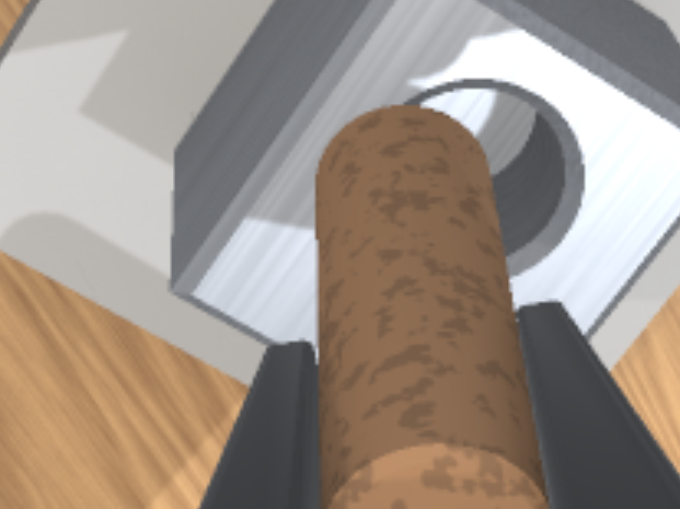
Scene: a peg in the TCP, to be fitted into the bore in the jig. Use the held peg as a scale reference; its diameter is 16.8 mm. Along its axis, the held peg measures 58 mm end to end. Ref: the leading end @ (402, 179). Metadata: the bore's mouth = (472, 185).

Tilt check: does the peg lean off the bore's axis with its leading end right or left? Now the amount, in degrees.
right, 3 degrees
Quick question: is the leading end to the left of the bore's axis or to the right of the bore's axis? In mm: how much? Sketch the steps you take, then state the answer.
Leading end at (402, 179), bore at (472, 185)
Gap along the axis ≈ 2.7 mm
Pushed straight in, it lands at (400, 168)
Its miss has a component of 65.8 px left
Scale that way ≈ 10.28 px/mm
Offset = 65.8 / 10.28 = 6.4 mm
Answer: left, 6.4 mm
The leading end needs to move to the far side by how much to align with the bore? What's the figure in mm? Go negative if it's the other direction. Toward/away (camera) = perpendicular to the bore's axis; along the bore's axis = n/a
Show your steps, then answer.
Leading end at (402, 179), bore at (472, 185)
Gap along the axis ≈ 2.7 mm
Pushed straight in, it lands at (400, 168)
Its miss has a component of 34.1 px to the near side
Scale that way ≈ 9.37 px/mm
Offset = 34.1 / 9.37 = 3.6 mm
Answer: 3.6
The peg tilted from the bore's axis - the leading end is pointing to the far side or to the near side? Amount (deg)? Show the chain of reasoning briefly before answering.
Leading end at (402, 179)
50 mm back along its center line: (431, 485)
If it were straight, that would be at (461, 447)
The difference has a component of 31.6 px to the far side
At about 11.45 px/mm, that's 31.6 / 11.45 = 2.8 mm
Its tail end leans asin(2.8 / 50) = 3° that way, so its leading end points to the near side
Answer: near side, 3 degrees
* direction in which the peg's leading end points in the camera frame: [0.00, -0.51, 0.86]
